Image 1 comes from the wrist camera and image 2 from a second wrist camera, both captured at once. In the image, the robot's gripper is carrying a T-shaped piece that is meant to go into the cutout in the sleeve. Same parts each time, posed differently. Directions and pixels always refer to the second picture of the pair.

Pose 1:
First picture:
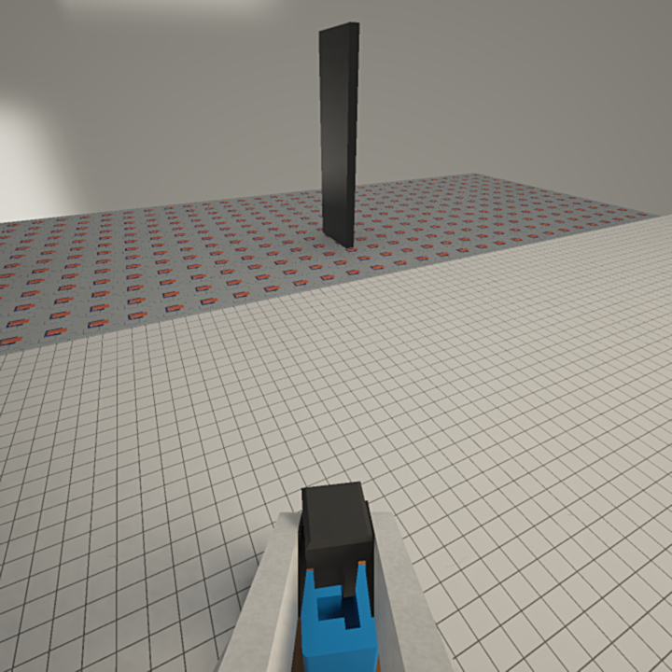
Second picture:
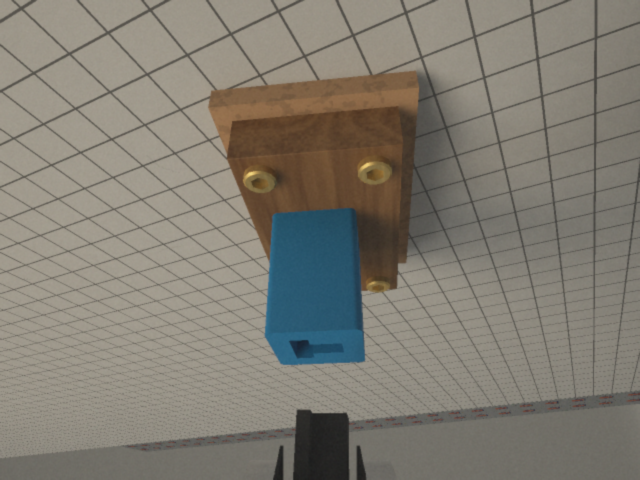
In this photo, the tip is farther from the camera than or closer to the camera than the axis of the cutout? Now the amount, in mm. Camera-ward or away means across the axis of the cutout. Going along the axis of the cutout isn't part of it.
1.2 mm farther

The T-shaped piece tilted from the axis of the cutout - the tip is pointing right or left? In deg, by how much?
1 degree right
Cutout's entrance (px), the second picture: (318,348)

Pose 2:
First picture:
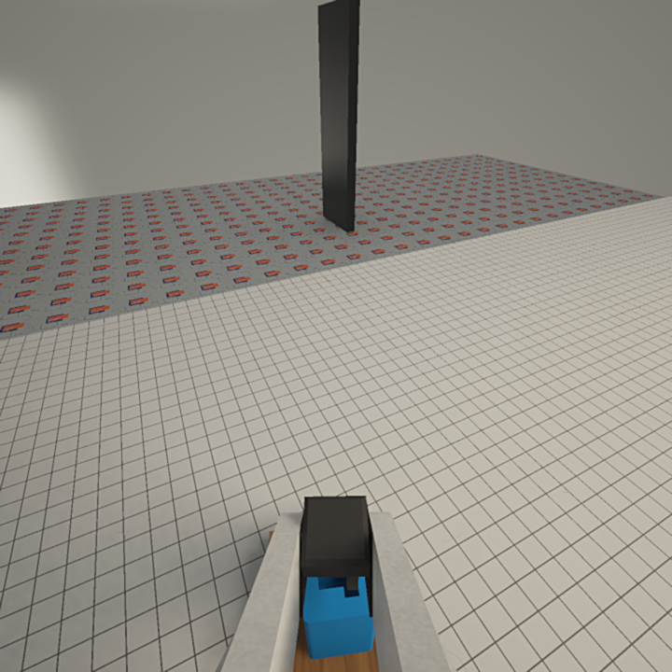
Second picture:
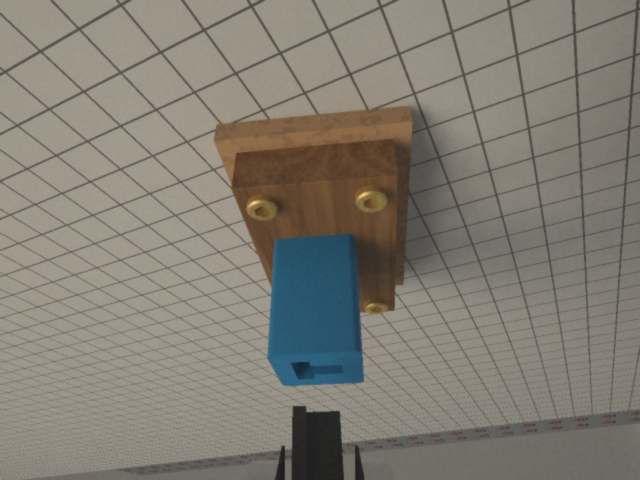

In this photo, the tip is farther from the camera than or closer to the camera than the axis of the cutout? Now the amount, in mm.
2.1 mm closer

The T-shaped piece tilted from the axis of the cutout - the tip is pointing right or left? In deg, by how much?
1 degree left
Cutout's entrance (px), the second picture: (318,370)

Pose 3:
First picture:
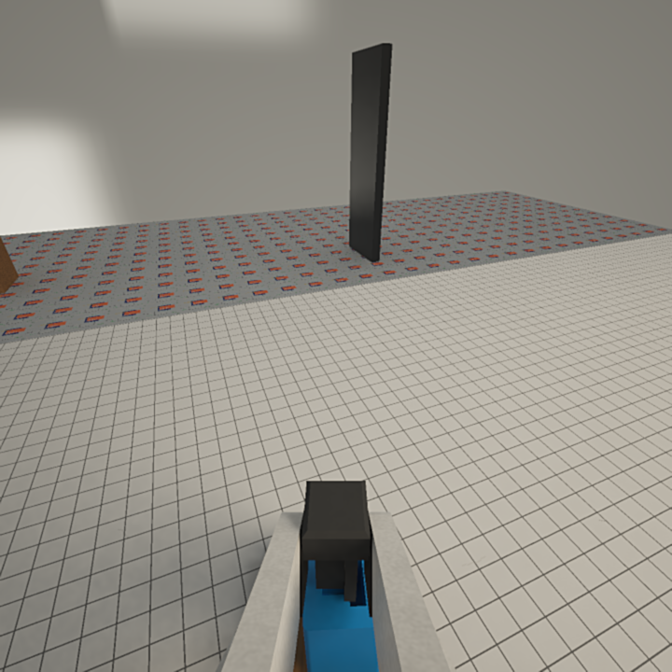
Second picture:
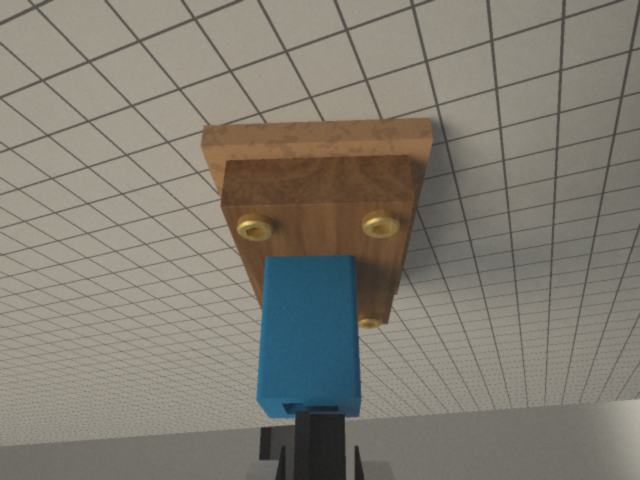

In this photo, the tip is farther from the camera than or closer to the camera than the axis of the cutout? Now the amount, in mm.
0.1 mm closer

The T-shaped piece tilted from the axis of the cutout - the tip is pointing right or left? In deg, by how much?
0 degrees
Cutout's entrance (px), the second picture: (311,408)
